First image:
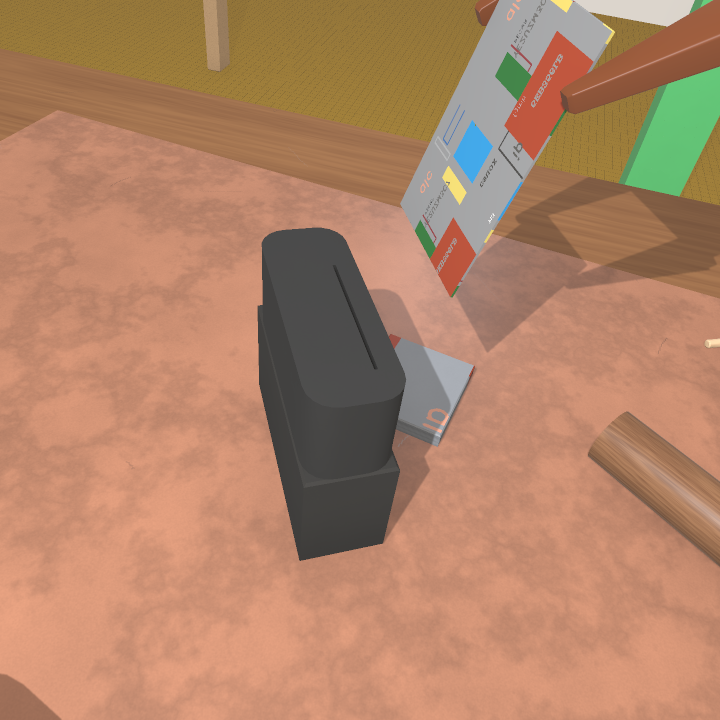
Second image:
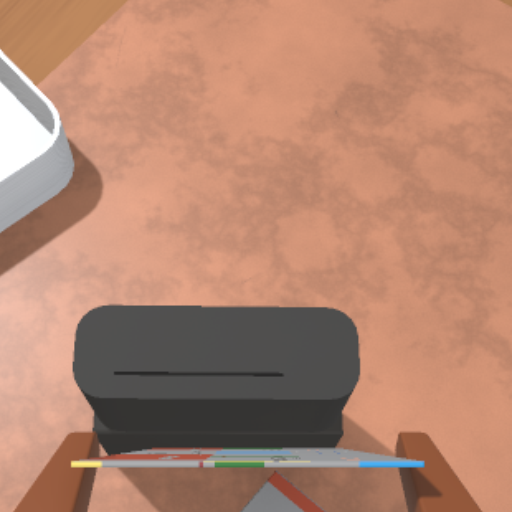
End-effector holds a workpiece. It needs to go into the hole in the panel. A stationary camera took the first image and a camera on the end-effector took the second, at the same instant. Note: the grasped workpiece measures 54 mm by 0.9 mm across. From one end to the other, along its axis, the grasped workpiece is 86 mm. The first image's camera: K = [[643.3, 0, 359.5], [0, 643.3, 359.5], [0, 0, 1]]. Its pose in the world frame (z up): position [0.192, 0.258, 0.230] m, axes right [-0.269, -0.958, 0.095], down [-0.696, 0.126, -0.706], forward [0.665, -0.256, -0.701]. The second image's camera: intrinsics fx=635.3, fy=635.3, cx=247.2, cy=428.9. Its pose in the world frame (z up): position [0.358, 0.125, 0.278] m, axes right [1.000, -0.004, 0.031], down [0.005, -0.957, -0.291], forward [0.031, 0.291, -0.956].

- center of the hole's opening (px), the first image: (353, 312)
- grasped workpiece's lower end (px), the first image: (424, 247)
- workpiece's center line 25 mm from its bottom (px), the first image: (457, 186)
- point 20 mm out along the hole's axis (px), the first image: (358, 265)
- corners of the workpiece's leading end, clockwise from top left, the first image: (400, 206), (403, 206), (450, 295), (448, 294)
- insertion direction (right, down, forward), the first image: [-0.09, 0.71, 0.70]
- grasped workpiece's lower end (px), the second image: (247, 450)
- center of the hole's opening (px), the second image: (199, 374)
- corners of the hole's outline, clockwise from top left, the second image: (117, 371), (280, 372), (280, 376), (117, 375)
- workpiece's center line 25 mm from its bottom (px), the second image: (247, 452)
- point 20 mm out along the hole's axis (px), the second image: (196, 348)
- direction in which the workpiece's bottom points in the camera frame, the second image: [0.00, 0.01, 1.00]
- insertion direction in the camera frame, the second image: [-0.03, 0.29, 0.96]
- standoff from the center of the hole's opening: 13.4 mm
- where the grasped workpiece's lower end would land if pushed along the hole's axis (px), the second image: (246, 461)
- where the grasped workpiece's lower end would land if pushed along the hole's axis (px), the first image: (418, 277)
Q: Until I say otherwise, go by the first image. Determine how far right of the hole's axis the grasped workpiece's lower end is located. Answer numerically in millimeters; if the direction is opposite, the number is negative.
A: 20.6
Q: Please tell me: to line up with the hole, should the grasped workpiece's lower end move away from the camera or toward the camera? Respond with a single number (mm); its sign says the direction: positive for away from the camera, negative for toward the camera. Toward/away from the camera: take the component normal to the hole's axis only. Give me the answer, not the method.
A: -25.1
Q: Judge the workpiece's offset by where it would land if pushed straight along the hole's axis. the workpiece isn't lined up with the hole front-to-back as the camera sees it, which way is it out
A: back, away from the camera
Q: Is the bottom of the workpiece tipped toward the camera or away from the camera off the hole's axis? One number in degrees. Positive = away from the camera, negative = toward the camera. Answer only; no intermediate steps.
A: -5
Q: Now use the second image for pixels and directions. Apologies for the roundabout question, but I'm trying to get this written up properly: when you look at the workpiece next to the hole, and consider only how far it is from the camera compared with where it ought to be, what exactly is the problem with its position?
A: It's too close to the camera
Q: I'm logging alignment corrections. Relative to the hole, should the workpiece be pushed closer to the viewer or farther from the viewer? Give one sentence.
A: It should be pushed farther from the viewer.
